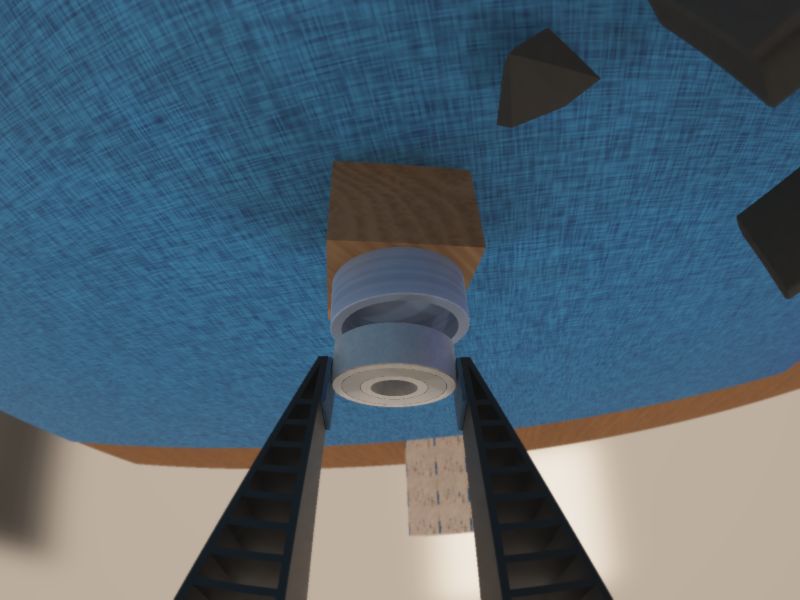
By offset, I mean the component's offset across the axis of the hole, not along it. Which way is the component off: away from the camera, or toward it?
toward
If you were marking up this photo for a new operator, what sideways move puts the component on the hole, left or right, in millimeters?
Right, 2.2 mm
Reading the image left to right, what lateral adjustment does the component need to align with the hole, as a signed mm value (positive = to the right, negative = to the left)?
+2.2 mm
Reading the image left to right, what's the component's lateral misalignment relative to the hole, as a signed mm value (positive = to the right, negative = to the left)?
-2.2 mm
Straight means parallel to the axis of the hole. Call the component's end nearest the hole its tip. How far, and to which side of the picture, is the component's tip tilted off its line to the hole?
2° to the right
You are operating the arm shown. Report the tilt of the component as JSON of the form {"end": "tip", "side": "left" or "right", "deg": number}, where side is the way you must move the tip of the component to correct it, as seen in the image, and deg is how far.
{"end": "tip", "side": "left", "deg": 2}
